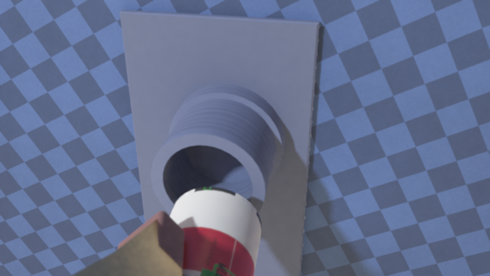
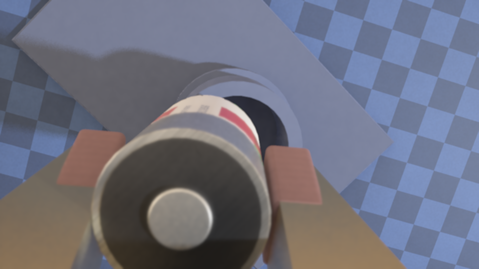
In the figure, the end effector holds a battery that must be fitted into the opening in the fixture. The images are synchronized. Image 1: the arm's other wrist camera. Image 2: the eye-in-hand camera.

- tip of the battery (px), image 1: (216, 222)
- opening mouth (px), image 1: (207, 185)
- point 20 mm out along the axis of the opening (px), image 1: (187, 228)
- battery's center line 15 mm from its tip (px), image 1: (205, 260)
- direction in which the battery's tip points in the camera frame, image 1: [0.14, -0.54, 0.83]
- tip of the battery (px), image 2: (205, 148)
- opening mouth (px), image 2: (236, 147)
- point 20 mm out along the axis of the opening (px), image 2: (242, 166)
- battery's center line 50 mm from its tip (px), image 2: (180, 217)
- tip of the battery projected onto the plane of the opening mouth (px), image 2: (205, 142)
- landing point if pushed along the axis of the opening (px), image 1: (222, 205)
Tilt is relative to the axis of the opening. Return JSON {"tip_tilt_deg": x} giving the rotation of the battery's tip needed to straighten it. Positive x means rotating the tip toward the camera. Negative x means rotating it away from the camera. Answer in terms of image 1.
{"tip_tilt_deg": -2.1}
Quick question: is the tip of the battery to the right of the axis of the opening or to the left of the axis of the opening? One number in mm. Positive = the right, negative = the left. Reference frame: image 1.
6.6
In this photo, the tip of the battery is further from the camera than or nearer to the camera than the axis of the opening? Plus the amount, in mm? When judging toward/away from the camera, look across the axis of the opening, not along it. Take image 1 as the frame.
further, 4.8 mm
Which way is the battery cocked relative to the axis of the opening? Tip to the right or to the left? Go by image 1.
left
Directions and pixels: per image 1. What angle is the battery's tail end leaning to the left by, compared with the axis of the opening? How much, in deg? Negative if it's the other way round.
-3.5
